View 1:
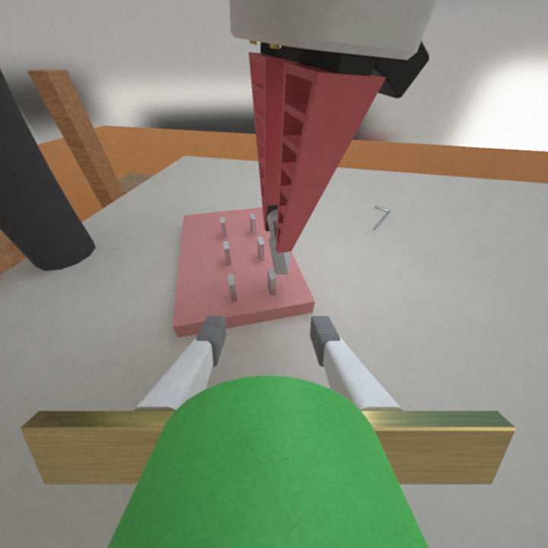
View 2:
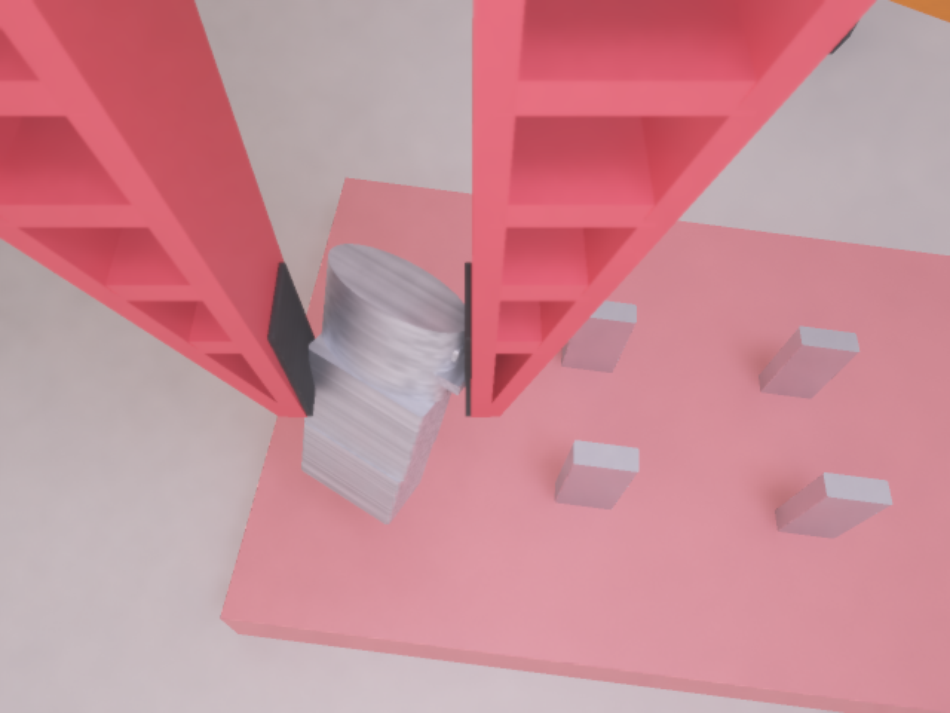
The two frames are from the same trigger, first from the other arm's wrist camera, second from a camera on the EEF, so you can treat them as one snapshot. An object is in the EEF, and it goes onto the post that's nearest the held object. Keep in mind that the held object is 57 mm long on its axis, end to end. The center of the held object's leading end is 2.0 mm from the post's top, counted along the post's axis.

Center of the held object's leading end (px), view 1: [283, 267]
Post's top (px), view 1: [271, 273]
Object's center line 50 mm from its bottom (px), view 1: [275, 222]
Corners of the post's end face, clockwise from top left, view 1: [267, 268], [272, 268], [276, 278], [270, 279]
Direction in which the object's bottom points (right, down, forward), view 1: [0.17, 0.78, 0.61]
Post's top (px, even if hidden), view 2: [355, 423]
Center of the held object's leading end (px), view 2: [361, 474]
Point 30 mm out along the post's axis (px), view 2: [343, 352]
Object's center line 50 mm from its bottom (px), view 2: [392, 319]
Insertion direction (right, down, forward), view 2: [-0.07, 0.51, 0.86]
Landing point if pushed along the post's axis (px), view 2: [362, 478]
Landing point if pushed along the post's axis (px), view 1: [283, 268]
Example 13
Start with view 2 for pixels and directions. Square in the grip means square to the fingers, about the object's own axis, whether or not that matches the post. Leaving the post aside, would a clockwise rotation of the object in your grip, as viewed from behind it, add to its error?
Yes
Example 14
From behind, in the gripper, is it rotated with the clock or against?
with
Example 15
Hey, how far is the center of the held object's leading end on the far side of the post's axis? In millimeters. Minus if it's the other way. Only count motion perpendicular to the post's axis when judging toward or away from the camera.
-13.4
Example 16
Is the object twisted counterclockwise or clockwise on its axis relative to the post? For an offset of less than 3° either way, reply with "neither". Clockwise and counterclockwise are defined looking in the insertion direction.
Clockwise
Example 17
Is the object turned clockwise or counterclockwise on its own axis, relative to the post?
Clockwise
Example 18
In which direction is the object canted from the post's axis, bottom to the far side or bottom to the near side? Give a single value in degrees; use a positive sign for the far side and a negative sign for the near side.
-6
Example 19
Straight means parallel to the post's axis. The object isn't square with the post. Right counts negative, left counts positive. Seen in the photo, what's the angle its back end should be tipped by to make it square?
10°
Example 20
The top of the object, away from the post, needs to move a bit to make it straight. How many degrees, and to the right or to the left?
10° to the left
